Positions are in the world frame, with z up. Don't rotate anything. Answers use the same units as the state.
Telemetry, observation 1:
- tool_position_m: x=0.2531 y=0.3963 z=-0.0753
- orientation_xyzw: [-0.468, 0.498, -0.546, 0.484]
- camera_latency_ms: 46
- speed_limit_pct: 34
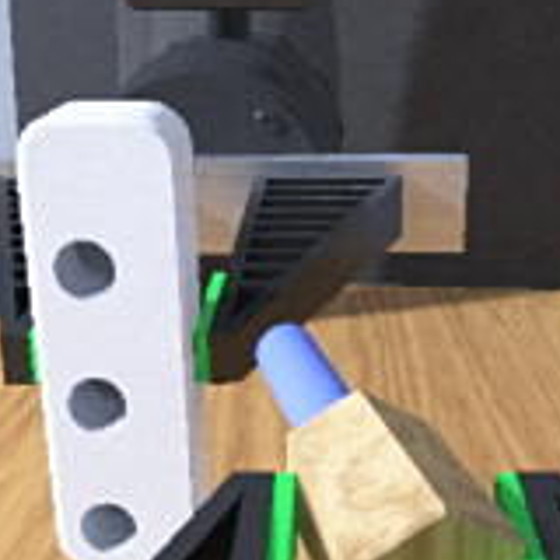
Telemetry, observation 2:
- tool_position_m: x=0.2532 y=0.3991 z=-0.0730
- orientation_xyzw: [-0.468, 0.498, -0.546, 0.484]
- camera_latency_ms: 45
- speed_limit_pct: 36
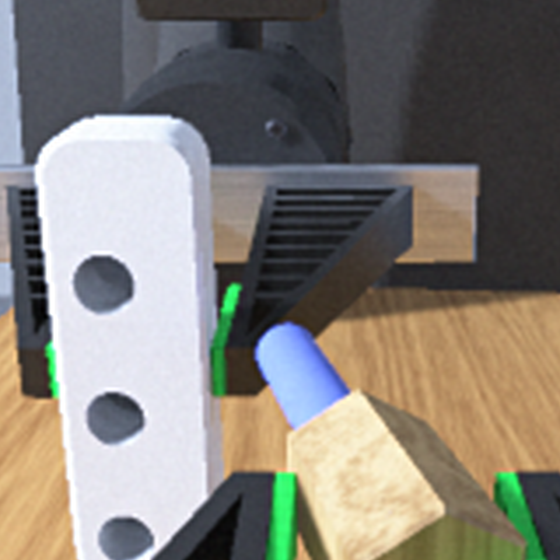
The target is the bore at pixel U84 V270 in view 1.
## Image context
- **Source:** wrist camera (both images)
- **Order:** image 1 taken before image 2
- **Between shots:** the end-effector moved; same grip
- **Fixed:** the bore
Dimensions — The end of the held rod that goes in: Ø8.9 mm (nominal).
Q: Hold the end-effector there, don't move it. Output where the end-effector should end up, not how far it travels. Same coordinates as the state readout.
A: x=0.2532 y=0.3991 z=-0.0730

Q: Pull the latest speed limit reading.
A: 36%
